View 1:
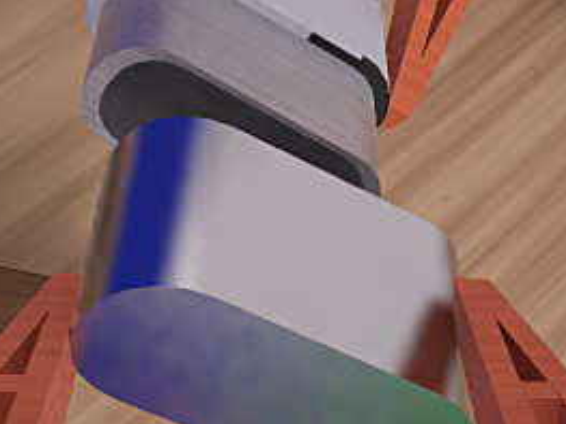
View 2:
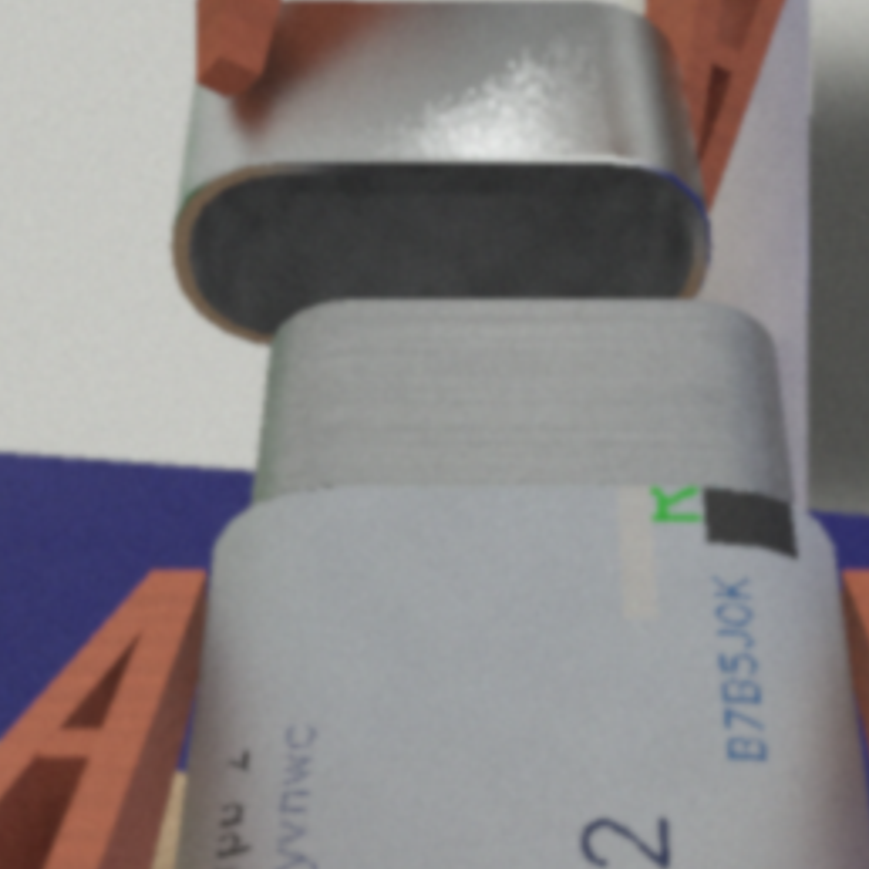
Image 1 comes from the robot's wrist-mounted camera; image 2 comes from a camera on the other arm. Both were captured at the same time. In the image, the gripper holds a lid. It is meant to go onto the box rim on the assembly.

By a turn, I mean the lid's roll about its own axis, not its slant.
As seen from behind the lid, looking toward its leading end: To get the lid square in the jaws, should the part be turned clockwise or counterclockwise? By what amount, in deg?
31° counterclockwise

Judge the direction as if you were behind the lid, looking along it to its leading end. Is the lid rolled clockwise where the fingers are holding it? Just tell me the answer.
yes

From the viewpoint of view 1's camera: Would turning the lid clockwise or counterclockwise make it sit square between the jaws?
counterclockwise

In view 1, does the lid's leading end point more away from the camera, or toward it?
away

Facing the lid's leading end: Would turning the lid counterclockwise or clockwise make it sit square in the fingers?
clockwise
